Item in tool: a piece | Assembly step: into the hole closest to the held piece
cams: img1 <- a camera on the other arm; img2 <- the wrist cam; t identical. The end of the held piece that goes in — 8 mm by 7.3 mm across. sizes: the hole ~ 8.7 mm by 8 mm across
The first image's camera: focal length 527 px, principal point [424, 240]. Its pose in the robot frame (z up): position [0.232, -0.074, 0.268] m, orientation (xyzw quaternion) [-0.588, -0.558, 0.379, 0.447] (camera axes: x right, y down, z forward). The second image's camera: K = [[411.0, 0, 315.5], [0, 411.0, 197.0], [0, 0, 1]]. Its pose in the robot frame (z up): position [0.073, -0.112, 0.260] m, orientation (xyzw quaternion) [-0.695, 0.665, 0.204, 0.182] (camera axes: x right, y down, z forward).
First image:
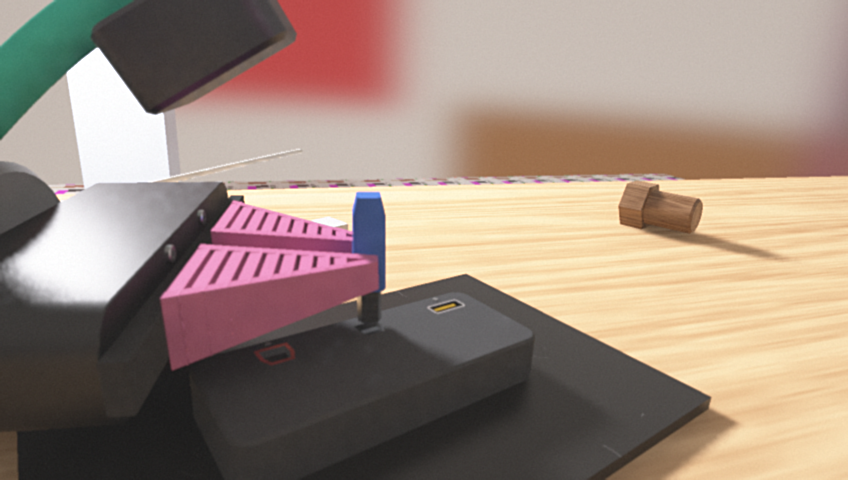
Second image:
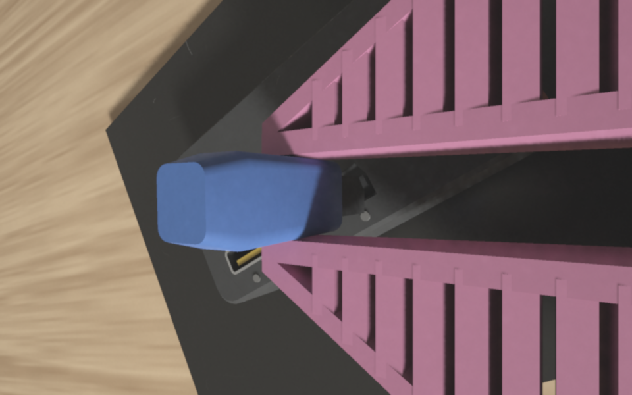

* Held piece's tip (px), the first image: [369, 318]
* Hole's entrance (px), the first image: [370, 327]
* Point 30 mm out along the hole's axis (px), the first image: [372, 243]
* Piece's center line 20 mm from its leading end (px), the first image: [369, 262]
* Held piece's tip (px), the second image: [346, 194]
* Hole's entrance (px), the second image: [351, 187]
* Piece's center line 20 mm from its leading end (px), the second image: [292, 197]
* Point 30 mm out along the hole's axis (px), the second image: [259, 186]
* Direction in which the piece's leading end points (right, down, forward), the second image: [0.50, -0.03, 0.86]
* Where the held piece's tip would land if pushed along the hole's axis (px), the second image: [352, 194]
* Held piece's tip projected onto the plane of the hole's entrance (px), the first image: [369, 325]
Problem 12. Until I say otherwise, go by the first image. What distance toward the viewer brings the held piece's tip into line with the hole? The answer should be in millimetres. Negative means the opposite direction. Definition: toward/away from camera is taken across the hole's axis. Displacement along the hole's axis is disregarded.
1
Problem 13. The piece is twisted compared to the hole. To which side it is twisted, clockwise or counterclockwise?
Clockwise
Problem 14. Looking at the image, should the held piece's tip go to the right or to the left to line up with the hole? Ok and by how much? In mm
0 mm
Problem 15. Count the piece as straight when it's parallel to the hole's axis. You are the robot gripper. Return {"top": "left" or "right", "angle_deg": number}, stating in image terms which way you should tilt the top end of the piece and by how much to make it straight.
{"top": "right", "angle_deg": 2}
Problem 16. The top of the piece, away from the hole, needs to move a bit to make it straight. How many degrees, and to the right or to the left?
2° to the right
